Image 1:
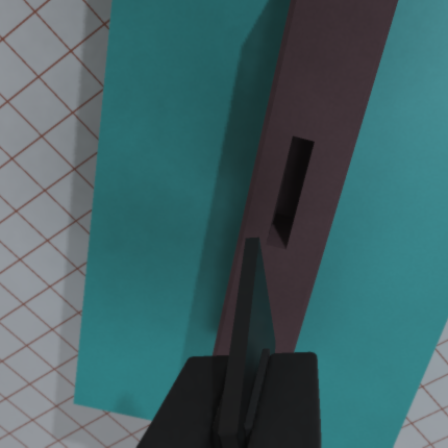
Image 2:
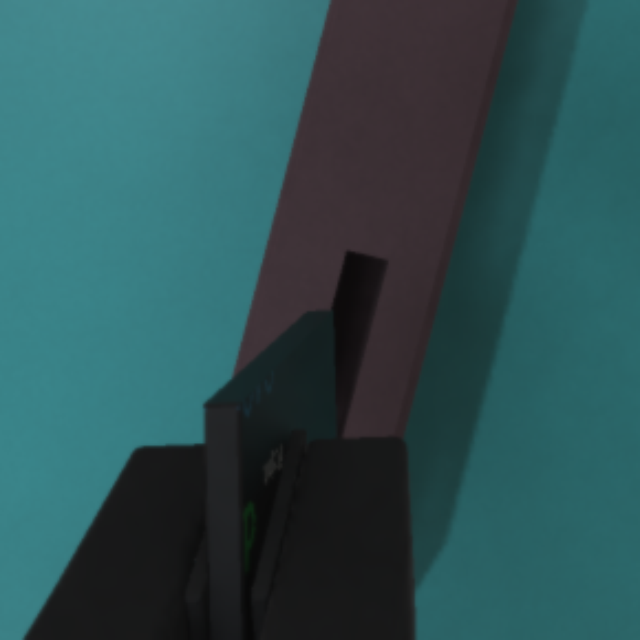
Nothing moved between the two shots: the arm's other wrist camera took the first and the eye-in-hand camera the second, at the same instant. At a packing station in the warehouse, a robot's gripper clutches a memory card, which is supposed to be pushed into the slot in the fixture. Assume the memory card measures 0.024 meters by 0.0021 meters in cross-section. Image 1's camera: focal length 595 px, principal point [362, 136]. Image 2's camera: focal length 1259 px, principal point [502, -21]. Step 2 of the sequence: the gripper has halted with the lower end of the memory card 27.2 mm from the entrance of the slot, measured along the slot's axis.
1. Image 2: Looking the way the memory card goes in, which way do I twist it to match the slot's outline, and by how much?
Clockwise, 17°
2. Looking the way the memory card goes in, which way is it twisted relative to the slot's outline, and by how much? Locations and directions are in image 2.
Counterclockwise, 17°
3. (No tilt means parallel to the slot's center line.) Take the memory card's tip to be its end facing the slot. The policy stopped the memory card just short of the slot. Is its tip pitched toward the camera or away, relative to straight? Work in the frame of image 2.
Its tip is pitched away from the camera.
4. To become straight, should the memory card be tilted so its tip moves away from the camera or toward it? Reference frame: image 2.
It should be tilted so its tip moves toward the camera.
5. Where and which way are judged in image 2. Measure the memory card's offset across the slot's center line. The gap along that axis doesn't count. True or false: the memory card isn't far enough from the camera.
True
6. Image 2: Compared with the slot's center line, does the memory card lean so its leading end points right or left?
right
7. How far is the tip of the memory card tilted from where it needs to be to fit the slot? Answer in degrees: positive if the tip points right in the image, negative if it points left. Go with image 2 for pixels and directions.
+7°
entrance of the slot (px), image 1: [289, 195]
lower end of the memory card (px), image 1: [261, 292]
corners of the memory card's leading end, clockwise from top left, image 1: [245, 237], [259, 236], [275, 341], [263, 342]
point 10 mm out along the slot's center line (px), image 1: [281, 221]
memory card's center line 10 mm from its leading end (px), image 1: [256, 342]
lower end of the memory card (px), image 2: [324, 463]
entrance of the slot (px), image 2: [334, 380]
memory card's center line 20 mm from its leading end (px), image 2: [272, 552]
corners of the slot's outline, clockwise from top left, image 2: [346, 249], [389, 260], [323, 511], [280, 501]
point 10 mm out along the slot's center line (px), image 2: [328, 417]
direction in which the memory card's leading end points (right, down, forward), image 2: [0.03, 0.10, 0.99]
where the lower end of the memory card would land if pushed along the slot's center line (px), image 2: [342, 354]
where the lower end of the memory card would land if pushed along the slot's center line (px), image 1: [286, 206]
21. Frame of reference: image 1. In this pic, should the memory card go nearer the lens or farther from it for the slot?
Nearer
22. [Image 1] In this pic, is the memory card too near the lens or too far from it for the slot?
Too far
